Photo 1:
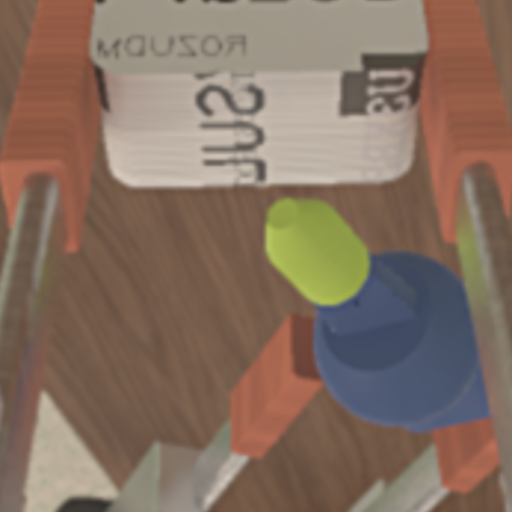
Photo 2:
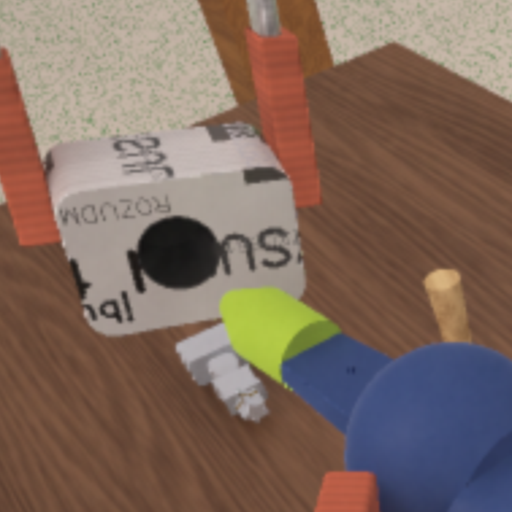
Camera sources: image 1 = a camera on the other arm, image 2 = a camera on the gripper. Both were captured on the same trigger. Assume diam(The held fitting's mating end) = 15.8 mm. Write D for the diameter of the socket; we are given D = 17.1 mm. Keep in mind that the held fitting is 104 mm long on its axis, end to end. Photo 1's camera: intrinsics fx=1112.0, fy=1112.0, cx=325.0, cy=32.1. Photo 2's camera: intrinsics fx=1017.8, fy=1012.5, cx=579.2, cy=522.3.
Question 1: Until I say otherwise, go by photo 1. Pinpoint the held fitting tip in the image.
(282, 214)

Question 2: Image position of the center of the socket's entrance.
(248, 103)

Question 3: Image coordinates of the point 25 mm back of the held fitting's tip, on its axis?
(333, 268)

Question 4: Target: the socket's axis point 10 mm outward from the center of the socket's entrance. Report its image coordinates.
(249, 140)

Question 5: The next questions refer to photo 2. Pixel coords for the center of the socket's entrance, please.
(179, 253)

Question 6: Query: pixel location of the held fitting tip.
(232, 303)

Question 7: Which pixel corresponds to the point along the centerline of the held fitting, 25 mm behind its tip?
(313, 357)

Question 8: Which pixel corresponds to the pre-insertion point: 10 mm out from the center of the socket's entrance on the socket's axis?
(187, 274)

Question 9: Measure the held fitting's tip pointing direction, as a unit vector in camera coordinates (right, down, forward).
[-0.77, -0.51, 0.39]

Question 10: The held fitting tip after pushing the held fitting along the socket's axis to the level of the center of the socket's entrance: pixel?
(204, 240)

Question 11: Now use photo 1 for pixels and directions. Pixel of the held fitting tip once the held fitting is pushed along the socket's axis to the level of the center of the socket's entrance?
(283, 112)

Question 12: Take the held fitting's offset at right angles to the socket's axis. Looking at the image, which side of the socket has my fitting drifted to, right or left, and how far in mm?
Right, 6.0 mm

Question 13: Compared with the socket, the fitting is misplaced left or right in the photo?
Right

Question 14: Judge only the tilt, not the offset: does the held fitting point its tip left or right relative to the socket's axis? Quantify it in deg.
25.3° left

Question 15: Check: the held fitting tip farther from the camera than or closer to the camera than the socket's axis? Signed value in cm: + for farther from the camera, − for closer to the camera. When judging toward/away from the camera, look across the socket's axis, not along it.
-0.21

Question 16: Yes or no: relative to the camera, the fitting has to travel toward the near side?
No

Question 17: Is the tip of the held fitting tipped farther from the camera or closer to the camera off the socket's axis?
Closer

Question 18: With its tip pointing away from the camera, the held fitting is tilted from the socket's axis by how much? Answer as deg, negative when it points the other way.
-5.1

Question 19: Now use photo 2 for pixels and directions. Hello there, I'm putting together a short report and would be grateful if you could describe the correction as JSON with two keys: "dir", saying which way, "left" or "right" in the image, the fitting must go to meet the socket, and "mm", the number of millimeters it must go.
{"dir": "left", "mm": 6.2}

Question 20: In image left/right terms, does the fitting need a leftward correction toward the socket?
Yes

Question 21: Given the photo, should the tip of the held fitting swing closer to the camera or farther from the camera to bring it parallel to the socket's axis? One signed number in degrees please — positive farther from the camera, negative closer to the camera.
9.1

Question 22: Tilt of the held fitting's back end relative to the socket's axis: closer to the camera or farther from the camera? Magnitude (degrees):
9.1° farther
